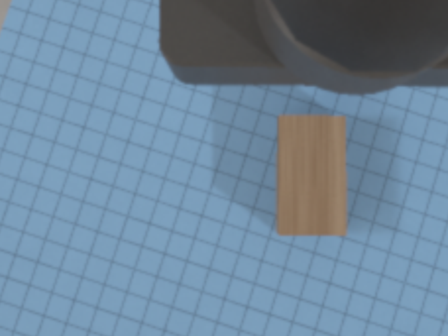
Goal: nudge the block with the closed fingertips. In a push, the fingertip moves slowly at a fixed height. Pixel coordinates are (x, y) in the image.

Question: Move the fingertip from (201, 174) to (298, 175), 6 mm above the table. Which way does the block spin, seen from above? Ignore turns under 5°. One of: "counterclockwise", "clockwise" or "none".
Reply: none
